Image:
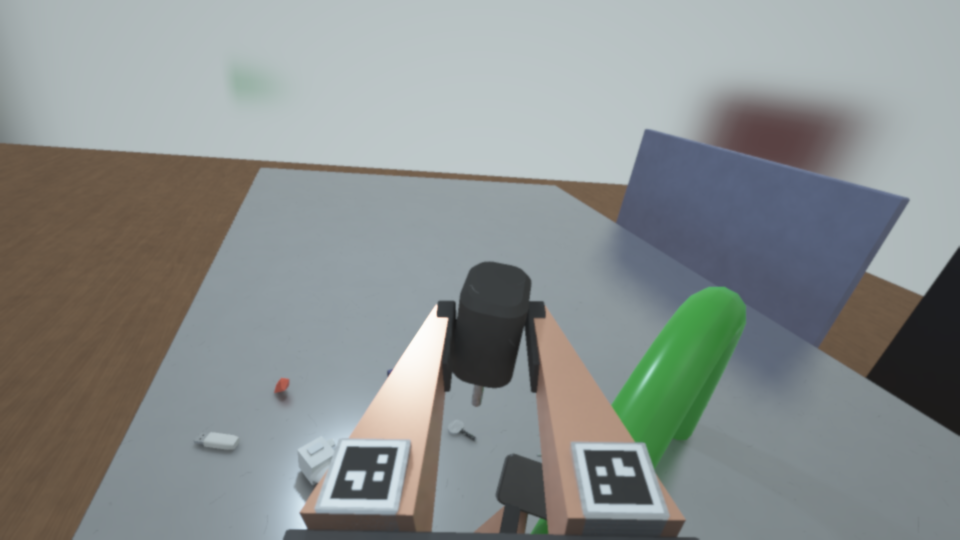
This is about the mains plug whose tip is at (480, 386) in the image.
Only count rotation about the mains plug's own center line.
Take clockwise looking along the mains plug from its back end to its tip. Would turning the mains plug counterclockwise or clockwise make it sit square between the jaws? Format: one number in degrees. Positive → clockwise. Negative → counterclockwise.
-9

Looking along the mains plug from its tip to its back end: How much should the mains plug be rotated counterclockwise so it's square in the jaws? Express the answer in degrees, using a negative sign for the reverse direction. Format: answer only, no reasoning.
-9
